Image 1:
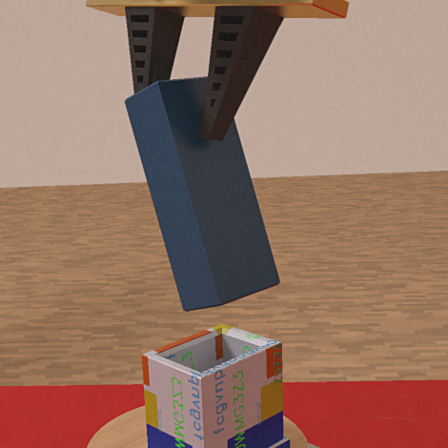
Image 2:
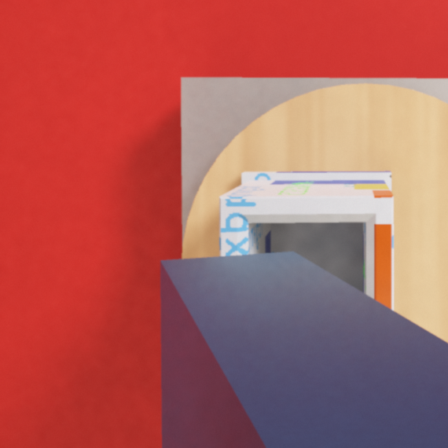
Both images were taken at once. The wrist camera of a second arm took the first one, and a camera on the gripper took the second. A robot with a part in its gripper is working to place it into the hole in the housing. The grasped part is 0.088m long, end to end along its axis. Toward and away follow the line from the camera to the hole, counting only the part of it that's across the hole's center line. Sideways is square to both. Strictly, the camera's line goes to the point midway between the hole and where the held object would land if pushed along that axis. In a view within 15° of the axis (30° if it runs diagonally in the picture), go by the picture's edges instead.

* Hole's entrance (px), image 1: [212, 348]
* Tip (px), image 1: [232, 298]
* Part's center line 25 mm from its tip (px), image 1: [215, 238]
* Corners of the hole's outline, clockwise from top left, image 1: [160, 353], [222, 329], [263, 342], [201, 369]
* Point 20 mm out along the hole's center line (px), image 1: [210, 303]
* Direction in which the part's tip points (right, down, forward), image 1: [0.27, 0.96, 0.00]
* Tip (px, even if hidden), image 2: [228, 355]
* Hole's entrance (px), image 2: [307, 312]
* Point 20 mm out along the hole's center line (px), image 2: [300, 340]
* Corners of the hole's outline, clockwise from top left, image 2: [246, 224], [366, 223], [366, 399], [247, 402]
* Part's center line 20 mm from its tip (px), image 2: [253, 394]
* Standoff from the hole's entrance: 24.5 mm
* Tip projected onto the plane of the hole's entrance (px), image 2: [248, 318]
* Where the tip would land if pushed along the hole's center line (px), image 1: [234, 354]

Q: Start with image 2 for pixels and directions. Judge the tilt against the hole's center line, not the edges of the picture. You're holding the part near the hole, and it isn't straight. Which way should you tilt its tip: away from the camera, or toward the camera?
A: toward

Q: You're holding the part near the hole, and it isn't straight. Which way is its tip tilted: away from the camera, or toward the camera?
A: away

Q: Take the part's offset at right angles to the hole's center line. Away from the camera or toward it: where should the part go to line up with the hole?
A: Toward it

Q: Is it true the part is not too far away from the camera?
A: No

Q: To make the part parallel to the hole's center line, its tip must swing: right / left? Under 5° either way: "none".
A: Right
